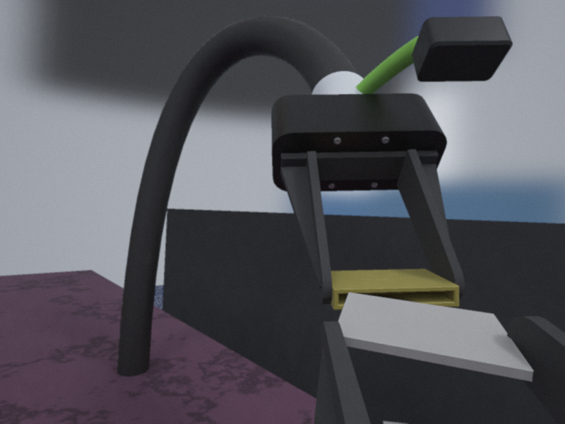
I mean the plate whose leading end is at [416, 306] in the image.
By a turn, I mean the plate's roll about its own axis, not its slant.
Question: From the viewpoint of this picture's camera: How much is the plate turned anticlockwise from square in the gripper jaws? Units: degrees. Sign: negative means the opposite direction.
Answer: -4
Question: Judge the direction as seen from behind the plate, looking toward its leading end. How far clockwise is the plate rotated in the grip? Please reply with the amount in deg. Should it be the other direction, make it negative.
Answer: +4
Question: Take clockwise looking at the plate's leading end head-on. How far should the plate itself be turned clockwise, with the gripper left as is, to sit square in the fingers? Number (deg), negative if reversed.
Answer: +4
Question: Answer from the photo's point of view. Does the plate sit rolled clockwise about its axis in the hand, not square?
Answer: yes
